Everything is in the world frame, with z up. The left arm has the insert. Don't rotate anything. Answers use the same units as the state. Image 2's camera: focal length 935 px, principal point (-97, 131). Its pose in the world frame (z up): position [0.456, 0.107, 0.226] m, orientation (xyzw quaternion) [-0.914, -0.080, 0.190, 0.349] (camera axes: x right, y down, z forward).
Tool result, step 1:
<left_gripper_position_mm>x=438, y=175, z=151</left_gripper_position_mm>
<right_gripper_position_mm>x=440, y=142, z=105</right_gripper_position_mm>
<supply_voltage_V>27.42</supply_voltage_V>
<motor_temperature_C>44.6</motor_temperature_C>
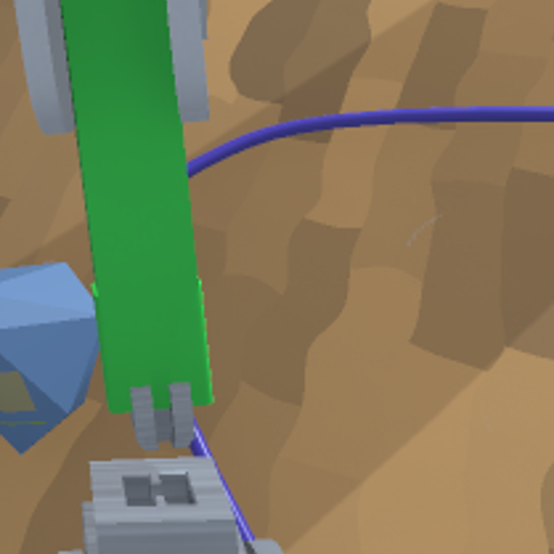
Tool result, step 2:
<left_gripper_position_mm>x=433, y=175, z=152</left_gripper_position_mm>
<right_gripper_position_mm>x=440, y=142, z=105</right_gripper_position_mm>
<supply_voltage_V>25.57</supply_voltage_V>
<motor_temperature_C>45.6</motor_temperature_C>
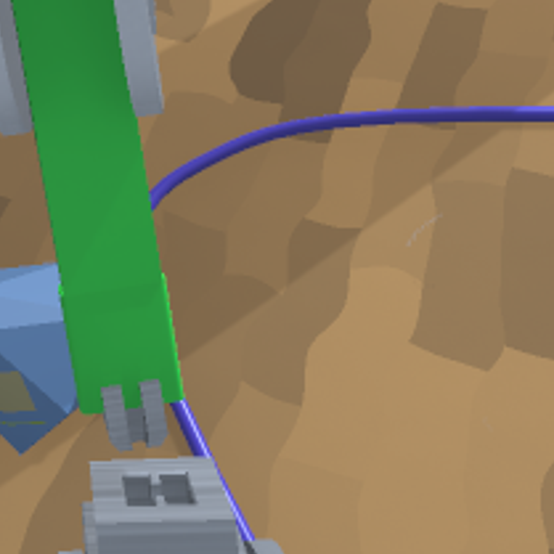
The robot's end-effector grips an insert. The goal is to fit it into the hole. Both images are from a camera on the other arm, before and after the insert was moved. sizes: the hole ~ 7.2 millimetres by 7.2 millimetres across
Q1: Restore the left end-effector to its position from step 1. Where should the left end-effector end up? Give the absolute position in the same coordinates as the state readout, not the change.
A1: x=438, y=175, z=151
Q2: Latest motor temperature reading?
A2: 45.6 C
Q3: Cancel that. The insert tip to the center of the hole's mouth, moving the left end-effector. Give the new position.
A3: x=435, y=171, z=149
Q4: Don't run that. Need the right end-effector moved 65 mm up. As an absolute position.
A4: x=440, y=142, z=170
